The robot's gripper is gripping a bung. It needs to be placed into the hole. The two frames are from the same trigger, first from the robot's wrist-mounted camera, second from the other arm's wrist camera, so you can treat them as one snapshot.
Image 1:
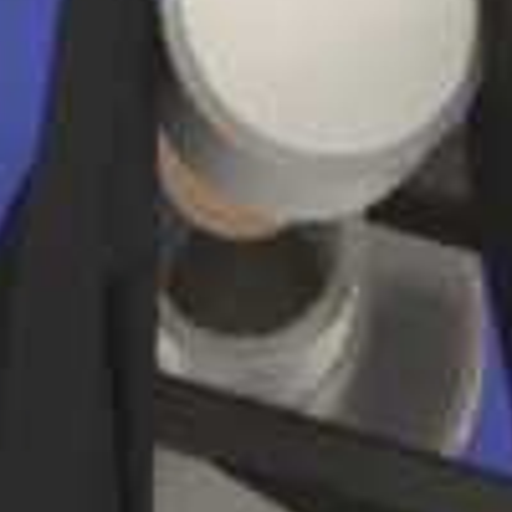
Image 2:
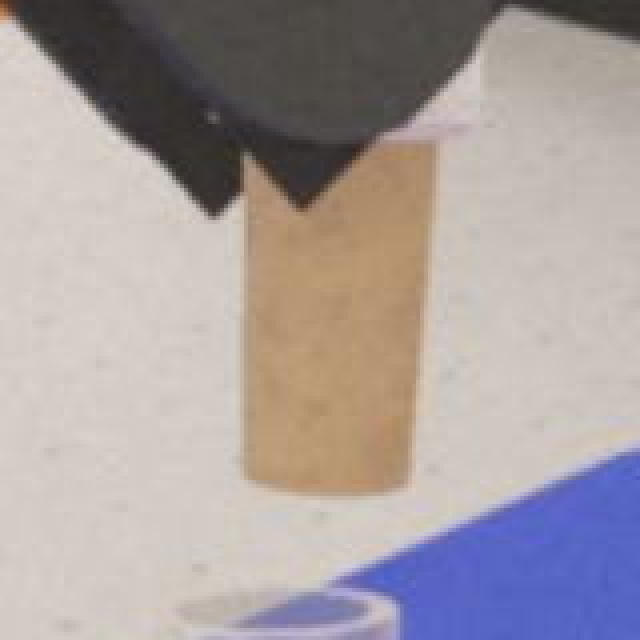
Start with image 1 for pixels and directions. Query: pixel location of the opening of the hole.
[242, 230]
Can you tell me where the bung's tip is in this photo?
[241, 145]
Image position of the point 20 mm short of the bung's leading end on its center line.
[284, 73]
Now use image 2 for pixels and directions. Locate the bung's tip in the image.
[325, 475]
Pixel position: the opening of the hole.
[273, 609]
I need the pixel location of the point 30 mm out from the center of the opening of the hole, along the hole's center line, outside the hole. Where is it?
[263, 164]
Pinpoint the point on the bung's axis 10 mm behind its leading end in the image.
[332, 330]
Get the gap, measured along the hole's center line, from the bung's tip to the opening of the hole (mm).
9
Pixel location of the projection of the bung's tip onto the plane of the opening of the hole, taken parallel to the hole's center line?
[328, 605]
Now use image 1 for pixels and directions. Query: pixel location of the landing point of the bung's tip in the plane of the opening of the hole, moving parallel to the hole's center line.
[243, 170]
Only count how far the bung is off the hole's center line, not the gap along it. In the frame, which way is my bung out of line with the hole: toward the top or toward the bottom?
top
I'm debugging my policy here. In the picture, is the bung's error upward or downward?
Upward
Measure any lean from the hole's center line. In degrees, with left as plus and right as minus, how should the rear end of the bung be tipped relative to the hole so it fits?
+8°
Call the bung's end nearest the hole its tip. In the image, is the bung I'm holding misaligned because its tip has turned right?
No
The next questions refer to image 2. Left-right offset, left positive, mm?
-4 mm
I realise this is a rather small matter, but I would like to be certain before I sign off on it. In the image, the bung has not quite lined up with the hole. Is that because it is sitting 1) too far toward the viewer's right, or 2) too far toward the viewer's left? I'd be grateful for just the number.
1
